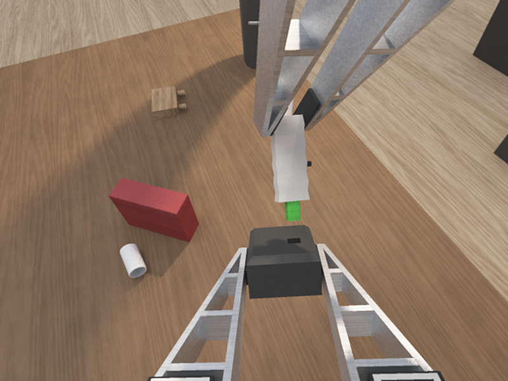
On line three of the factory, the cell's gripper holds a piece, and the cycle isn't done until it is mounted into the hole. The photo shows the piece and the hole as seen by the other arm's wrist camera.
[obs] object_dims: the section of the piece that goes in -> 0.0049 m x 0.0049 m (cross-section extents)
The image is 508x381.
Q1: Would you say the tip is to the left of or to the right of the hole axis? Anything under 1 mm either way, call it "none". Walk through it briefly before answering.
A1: Tip at (293, 220), hole at (294, 240)
Gap along the axis ≈ 10.6 mm
Pushed straight in, it lands at (294, 246)
Its miss has a component of 0.5 px to the right
Scale that way ≈ 2.61 px/mm
Offset = 0.5 / 2.61 = 0.2 mm
Answer: none
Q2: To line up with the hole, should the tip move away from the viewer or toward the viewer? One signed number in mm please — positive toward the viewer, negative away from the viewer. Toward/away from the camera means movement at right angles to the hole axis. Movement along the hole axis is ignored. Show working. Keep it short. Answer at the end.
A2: Tip at (293, 220), hole at (294, 240)
Gap along the axis ≈ 10.6 mm
Pushed straight in, it lands at (294, 246)
Its miss has a component of 5.8 px toward the viewer
Scale that way ≈ 1.1 px/mm
Offset = 5.8 / 1.1 = 5.3 mm
Answer: -5.3
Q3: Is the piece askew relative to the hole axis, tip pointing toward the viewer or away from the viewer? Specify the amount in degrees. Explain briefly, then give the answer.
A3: If it were straight, the piece would be seen about 69° from end-on
It's seen about 82° from end-on
Its tail end leans 82 - 69 = 13° away from the viewer, so its tip points toward the viewer
Answer: toward, 13°
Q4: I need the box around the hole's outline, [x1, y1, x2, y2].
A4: [287, 237, 301, 243]
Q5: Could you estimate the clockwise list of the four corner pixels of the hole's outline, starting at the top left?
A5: (287, 238), (299, 237), (301, 242), (287, 243)
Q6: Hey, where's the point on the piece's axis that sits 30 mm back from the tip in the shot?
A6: (287, 138)
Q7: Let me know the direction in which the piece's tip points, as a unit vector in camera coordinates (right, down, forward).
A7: [0.08, 1.00, 0.04]
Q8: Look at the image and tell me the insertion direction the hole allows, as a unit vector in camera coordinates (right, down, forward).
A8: [0.08, 0.96, 0.26]
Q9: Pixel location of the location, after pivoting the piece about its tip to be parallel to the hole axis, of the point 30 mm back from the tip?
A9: (288, 138)
